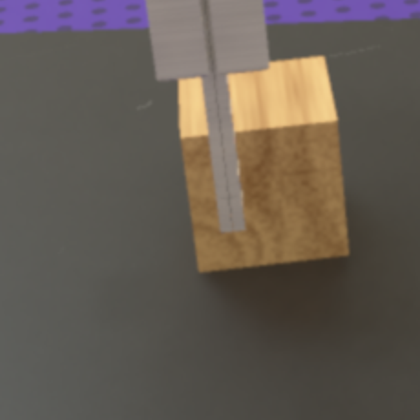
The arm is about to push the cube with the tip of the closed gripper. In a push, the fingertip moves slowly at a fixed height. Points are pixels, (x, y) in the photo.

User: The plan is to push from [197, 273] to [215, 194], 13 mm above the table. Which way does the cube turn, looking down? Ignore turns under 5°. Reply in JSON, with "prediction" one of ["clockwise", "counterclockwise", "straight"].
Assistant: {"prediction": "clockwise"}
